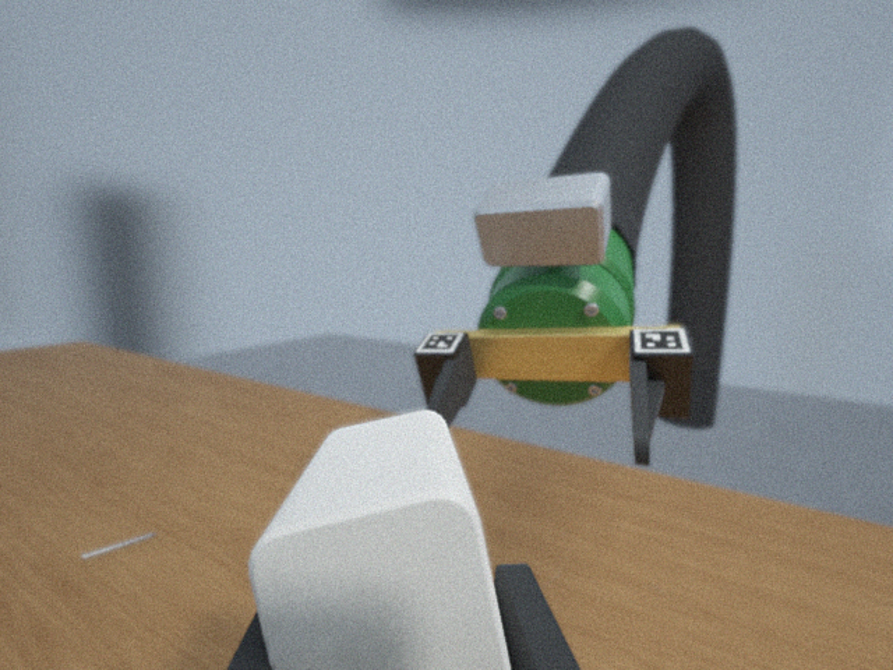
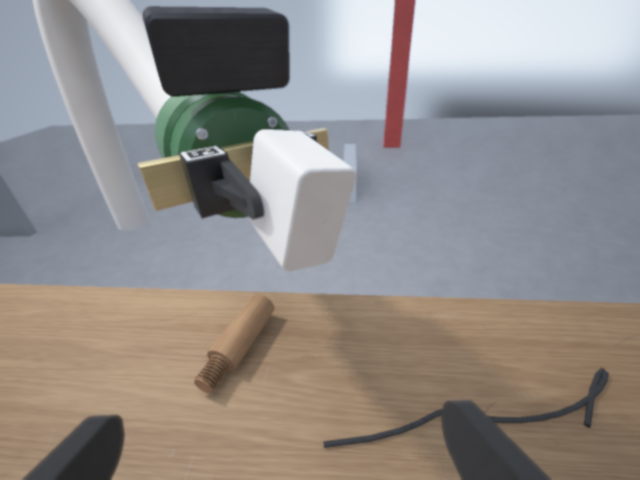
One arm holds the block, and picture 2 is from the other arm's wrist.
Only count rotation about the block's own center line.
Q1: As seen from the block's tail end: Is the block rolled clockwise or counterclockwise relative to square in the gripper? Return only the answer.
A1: Counterclockwise
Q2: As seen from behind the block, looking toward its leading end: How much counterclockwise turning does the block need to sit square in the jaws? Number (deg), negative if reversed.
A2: -12.2
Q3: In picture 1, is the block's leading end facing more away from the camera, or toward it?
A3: Away
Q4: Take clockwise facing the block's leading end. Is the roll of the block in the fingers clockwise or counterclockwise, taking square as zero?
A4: Clockwise
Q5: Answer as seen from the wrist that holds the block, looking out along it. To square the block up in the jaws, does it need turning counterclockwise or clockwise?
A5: Clockwise
